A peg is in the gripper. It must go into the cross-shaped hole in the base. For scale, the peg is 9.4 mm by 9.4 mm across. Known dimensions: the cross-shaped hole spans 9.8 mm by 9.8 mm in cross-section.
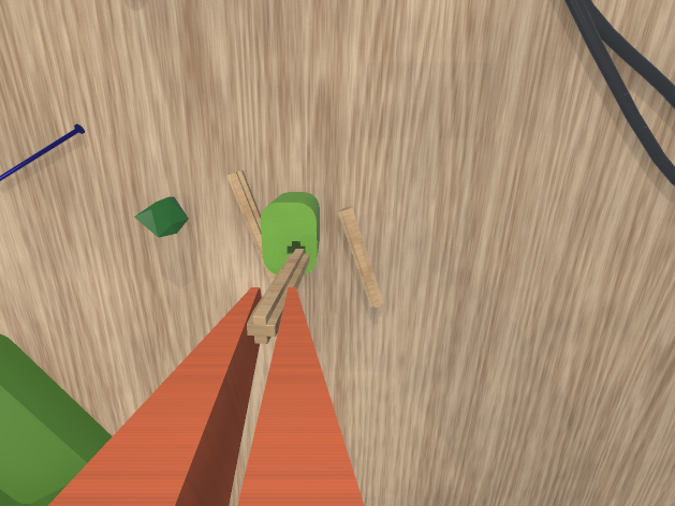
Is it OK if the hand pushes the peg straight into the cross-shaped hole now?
Not yet. Swing the peg's rear end 4° right, pivoting on its tip. Move the peg 3.2 mm left. Then push it straight in.
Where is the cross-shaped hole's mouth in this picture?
[296, 250]
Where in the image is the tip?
[300, 257]
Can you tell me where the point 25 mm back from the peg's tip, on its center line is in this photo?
[290, 275]
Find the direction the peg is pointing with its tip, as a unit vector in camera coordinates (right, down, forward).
[0.08, -0.31, 0.95]
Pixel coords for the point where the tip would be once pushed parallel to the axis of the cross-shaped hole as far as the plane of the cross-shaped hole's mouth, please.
[301, 252]
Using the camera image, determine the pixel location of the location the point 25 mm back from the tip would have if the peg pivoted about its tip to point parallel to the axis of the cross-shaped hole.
[295, 275]
